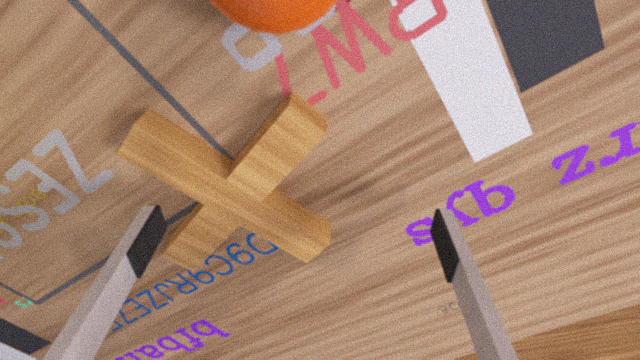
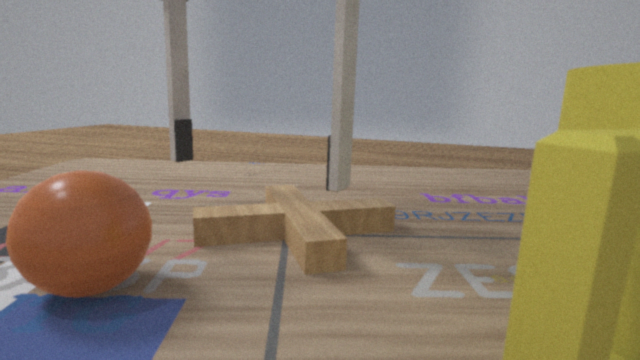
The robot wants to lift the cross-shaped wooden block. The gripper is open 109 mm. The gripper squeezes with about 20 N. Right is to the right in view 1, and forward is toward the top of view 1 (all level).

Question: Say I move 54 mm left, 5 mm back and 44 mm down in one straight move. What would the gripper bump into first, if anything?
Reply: The table

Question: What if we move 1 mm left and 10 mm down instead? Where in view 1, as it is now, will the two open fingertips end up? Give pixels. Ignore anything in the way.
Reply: (170, 200) and (423, 203)

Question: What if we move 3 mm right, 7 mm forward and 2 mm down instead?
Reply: (168, 199) and (441, 202)

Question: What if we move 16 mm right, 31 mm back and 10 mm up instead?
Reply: (210, 284) and (461, 288)

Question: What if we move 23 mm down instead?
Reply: (182, 183) and (420, 186)

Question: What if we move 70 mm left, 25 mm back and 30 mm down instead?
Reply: (64, 212) and (273, 215)

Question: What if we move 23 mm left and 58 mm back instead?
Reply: (147, 302) and (364, 305)

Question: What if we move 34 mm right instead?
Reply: (247, 217) and (516, 220)
